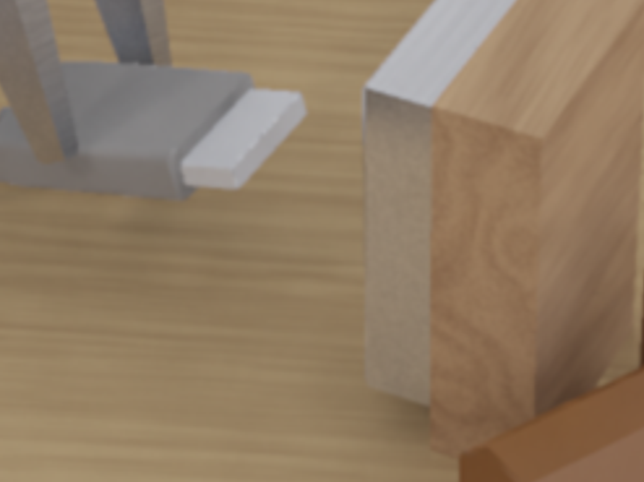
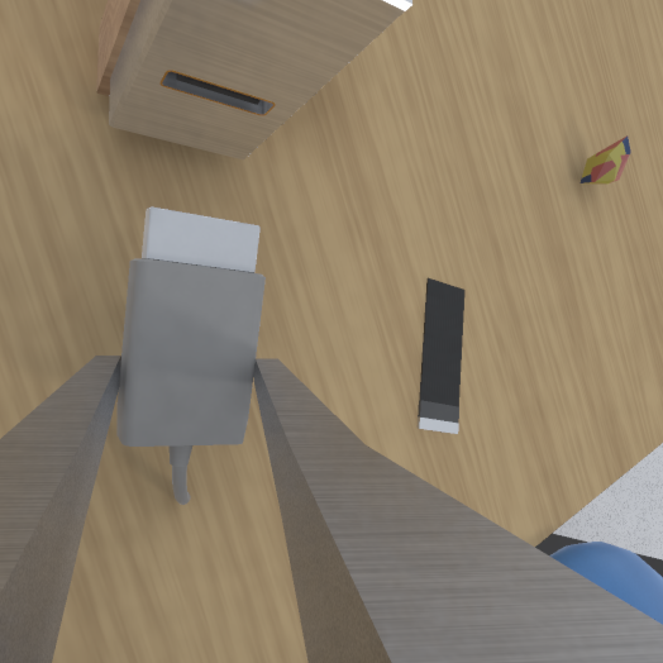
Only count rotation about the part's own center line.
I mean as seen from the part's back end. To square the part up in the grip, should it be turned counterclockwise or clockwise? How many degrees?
counterclockwise, 18 degrees
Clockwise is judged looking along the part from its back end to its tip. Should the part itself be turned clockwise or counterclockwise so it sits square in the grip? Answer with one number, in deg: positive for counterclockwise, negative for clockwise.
+18
